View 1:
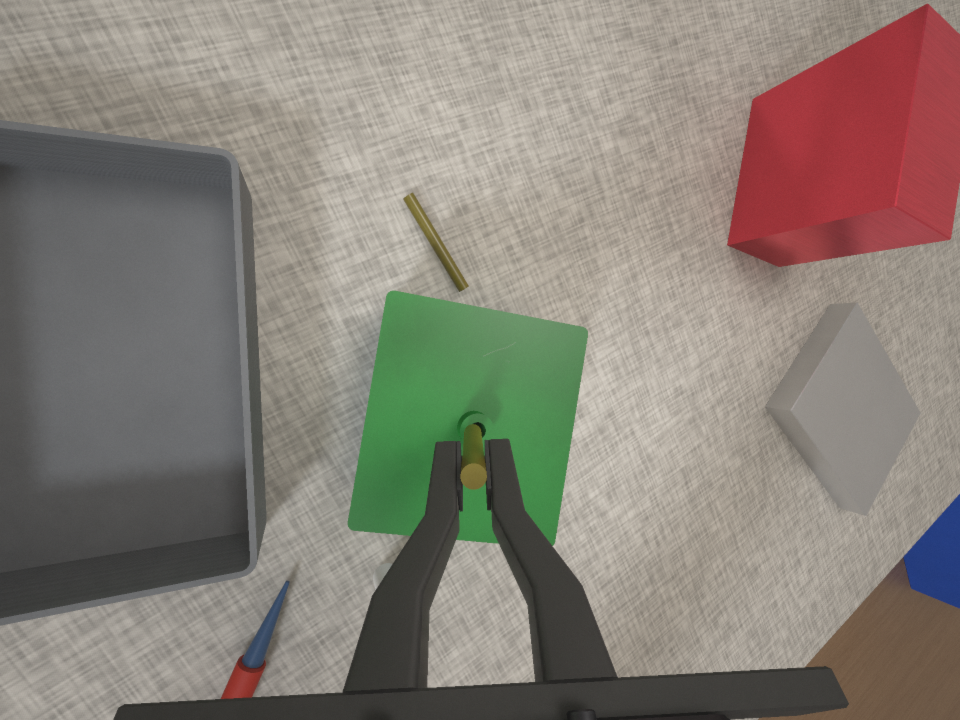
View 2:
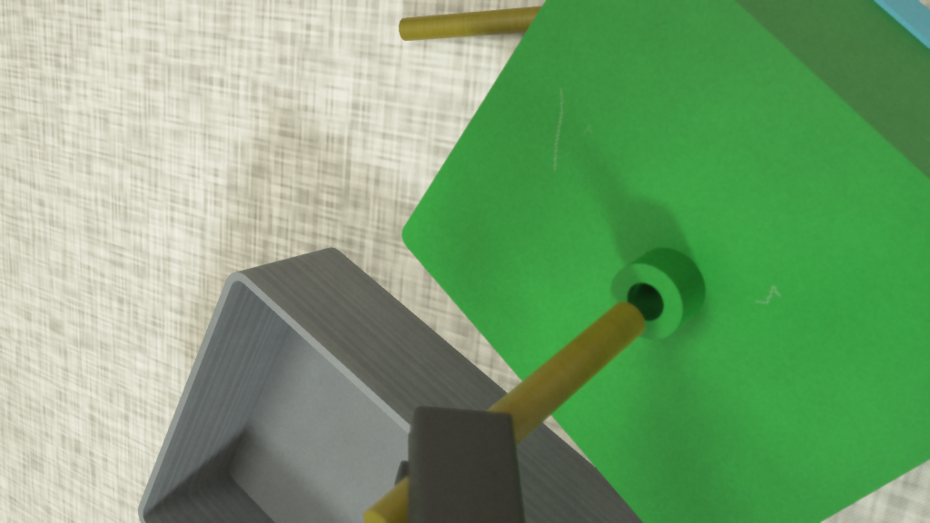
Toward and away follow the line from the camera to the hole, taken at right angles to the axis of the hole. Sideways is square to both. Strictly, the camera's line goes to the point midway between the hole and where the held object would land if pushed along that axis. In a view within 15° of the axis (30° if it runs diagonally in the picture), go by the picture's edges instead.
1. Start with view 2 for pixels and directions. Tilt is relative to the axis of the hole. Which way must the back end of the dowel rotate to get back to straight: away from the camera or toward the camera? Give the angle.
Toward the camera, 9°

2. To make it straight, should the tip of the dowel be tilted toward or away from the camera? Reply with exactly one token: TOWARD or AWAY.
AWAY

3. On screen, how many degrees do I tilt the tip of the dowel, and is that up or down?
3°, down

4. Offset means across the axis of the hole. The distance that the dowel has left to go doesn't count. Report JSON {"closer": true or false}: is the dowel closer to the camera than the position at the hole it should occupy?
{"closer": false}

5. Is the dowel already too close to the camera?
No

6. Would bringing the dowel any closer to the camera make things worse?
No

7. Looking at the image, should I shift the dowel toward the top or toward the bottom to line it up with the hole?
Shift it toward the top of the image.
